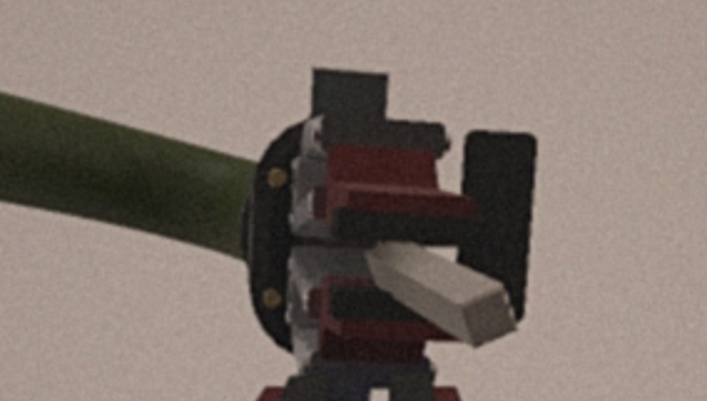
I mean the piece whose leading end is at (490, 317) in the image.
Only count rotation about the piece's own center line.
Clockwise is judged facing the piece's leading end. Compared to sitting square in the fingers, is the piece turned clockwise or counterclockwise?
Counterclockwise

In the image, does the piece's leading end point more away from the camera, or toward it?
Toward
